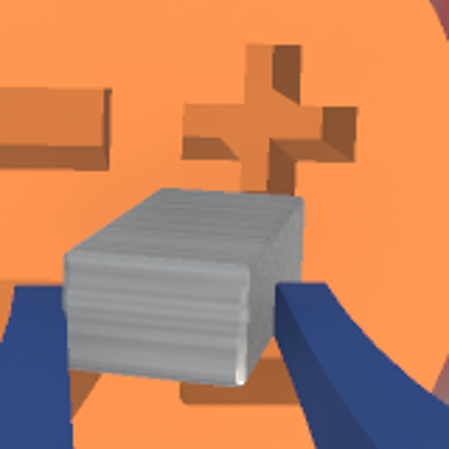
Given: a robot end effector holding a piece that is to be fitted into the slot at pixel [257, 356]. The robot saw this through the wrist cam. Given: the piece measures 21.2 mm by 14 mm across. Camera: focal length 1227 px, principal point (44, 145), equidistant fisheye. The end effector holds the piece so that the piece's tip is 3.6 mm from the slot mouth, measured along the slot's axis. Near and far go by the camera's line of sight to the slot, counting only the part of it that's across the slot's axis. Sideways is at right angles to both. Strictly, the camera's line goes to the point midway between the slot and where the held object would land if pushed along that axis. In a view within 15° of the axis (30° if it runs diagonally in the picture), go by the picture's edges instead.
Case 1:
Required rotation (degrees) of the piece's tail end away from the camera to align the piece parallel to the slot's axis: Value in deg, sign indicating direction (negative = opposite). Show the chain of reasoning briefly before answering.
Tip at (230, 239)
30 mm back along its center line: (179, 292)
If it were straight, that would be at (267, 297)
The difference has a component of 42.9 px nearer to the camera
At about 7.92 px/mm, that's 42.9 / 7.92 = 5.4 mm
Its tail end leans asin(5.4 / 30) = 10° that way, so its tip points further from the camera
Final answer: +10

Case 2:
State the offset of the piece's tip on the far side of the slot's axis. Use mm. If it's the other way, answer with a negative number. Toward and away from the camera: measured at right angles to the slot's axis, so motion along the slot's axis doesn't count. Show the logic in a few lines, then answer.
Tip at (230, 239), slot at (257, 356)
Gap along the axis ≈ 3.6 mm
Pushed straight in, it lands at (227, 233)
Its miss has a component of 122.4 px nearer to the camera
Scale that way ≈ 6.39 px/mm
Offset = 122.4 / 6.39 = 19.2 mm
Final answer: -19.2

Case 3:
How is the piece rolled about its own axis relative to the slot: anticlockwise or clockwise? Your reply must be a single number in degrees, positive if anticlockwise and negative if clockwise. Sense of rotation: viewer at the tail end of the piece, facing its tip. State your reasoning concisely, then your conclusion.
Across its tip, its midline runs from (164, 234) to (297, 244)
Matched to the slot, that would run from (164, 232) to (297, 245)
So it's rolled about 1° anticlockwise
Final answer: +1

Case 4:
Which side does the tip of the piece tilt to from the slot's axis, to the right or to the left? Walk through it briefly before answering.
Tip at (230, 239)
30 mm back along its center line: (179, 292)
If it were straight, that would be at (267, 297)
The difference has a component of 74.3 px to the left
At about 8.37 px/mm, that's 74.3 / 8.37 = 8.9 mm
Its tail end leans asin(8.9 / 30) = 17° that way, so its tip points to the right
Final answer: right
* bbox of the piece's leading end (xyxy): [163, 192, 299, 286]
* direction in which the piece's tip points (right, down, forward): [0.35, -0.14, 0.93]
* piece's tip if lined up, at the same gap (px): (261, 364)
